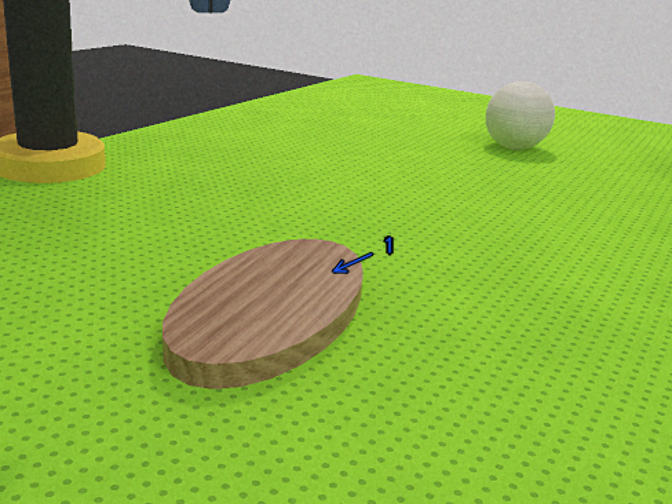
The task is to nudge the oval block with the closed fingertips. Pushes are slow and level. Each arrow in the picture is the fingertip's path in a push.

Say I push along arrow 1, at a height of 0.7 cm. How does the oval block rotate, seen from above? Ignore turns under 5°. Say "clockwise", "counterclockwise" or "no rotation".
no rotation
